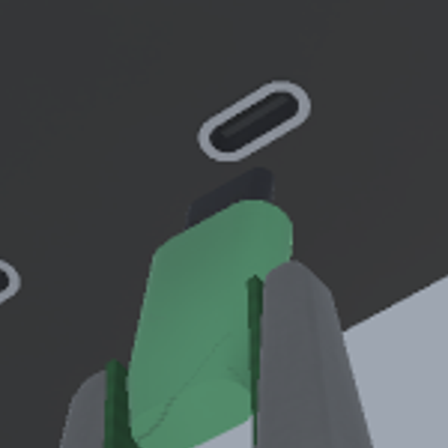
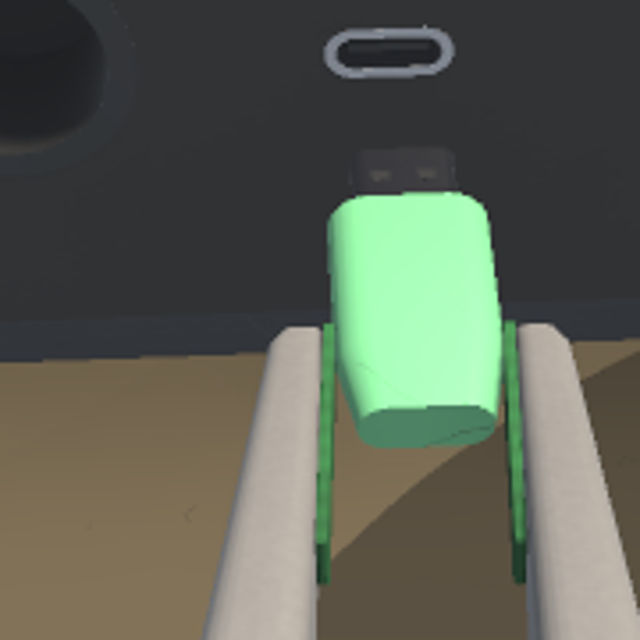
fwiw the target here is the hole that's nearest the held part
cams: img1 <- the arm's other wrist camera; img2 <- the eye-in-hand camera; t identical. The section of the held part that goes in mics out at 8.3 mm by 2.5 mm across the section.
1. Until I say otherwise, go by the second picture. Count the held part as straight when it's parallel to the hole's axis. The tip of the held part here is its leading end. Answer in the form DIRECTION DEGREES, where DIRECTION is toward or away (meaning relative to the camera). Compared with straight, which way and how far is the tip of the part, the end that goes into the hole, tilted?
toward 3
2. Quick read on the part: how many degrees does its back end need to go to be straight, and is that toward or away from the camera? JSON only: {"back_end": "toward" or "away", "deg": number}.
{"back_end": "toward", "deg": 3}
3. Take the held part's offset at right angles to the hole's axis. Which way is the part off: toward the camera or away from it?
Away from the camera, 2 mm.
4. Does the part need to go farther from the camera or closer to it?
Closer to the camera, by 2 mm.
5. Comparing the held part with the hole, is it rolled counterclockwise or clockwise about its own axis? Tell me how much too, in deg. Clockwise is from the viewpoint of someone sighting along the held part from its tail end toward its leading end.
1° clockwise
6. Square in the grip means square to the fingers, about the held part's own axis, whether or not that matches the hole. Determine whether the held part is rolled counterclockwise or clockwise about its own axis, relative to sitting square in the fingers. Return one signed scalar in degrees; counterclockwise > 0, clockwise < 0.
-1
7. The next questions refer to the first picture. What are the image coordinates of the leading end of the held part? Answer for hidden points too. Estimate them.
x=231, y=194
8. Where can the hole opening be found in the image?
x=253, y=122
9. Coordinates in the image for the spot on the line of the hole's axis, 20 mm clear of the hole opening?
x=244, y=267
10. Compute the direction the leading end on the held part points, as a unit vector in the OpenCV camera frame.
[0.13, -0.63, 0.77]
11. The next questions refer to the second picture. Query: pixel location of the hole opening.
x=389, y=52
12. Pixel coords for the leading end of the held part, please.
x=401, y=157
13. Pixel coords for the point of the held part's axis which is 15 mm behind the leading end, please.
x=414, y=293
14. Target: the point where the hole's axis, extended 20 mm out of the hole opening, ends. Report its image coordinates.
x=398, y=212
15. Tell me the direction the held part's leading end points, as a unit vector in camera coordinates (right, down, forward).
[-0.05, -0.75, 0.66]
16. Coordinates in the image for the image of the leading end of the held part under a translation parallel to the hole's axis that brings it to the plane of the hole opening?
x=395, y=67
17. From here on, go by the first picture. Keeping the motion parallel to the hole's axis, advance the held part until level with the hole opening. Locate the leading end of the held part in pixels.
x=237, y=112
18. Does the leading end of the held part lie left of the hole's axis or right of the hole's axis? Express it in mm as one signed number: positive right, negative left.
-1
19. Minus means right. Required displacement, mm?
-1 mm
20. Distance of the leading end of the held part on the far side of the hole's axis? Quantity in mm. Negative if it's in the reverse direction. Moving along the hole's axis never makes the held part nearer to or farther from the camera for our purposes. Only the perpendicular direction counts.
-1
